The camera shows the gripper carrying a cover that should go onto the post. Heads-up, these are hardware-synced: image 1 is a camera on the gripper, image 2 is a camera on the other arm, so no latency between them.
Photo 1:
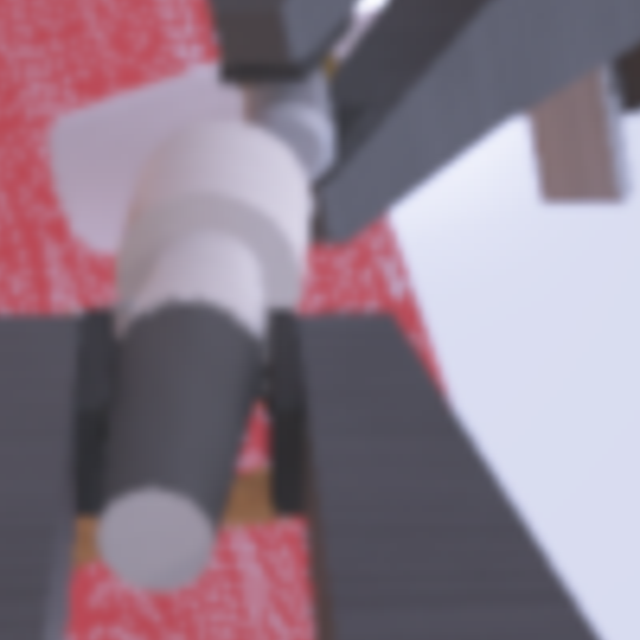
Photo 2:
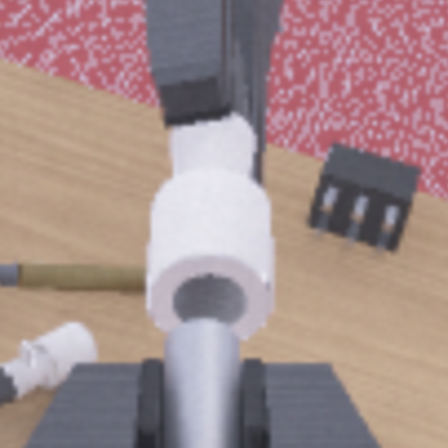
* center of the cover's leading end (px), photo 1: [222, 199]
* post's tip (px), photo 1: [289, 150]
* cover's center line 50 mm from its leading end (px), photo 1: [166, 488]
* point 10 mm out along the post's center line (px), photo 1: [293, 190]
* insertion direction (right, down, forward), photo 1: [0.01, -0.36, 0.93]
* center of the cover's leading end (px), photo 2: [209, 302]
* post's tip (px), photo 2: [202, 337]
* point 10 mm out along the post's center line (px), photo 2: [202, 272]
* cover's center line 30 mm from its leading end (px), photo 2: [212, 153]
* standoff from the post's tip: 11.1 mm
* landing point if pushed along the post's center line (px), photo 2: [210, 373]
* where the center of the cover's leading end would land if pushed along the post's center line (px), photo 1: [222, 154]
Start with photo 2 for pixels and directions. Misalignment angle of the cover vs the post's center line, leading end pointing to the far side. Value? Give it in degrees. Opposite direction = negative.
-5
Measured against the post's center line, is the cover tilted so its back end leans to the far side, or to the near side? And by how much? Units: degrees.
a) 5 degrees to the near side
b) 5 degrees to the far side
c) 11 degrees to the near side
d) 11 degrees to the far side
b
